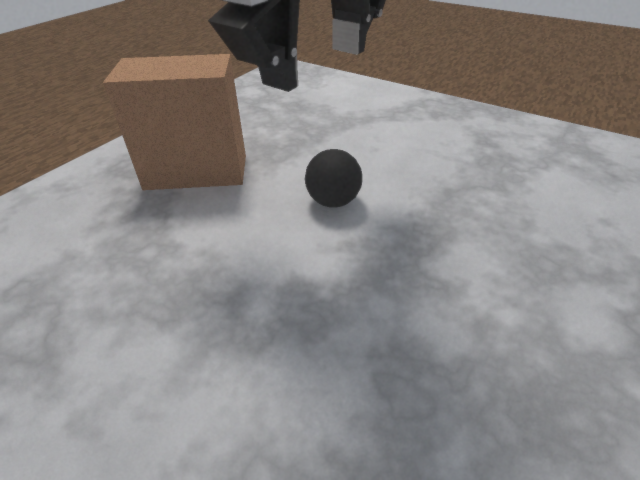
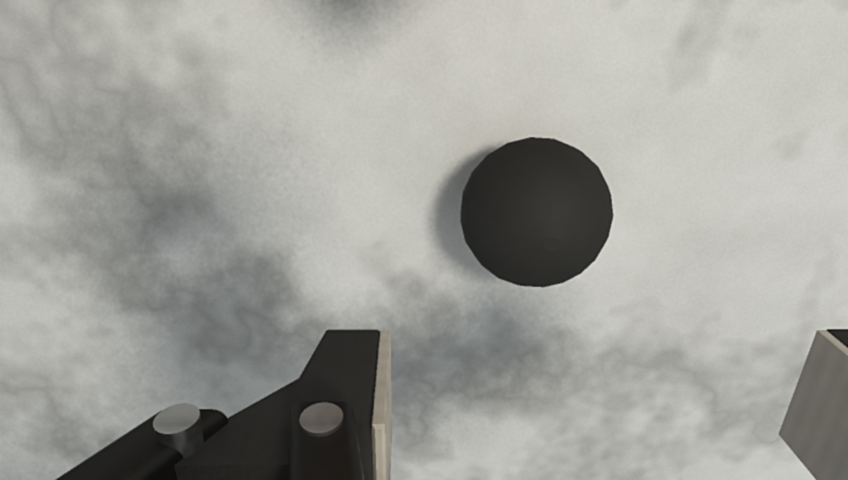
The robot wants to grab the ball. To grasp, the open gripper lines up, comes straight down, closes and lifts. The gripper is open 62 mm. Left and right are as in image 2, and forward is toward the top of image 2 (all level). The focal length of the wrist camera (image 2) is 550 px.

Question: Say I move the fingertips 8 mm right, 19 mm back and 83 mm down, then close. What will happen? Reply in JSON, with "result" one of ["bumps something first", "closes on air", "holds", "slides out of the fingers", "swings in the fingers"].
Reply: {"result": "holds"}

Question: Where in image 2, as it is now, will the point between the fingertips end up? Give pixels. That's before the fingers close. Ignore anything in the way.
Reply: (529, 256)

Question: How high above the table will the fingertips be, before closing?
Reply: 26 mm

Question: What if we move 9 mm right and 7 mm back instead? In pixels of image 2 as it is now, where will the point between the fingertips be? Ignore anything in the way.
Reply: (644, 416)

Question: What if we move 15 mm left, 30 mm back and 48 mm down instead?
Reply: (462, 355)

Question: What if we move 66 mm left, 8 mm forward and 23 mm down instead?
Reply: (202, 269)

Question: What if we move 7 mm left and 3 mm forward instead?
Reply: (548, 370)
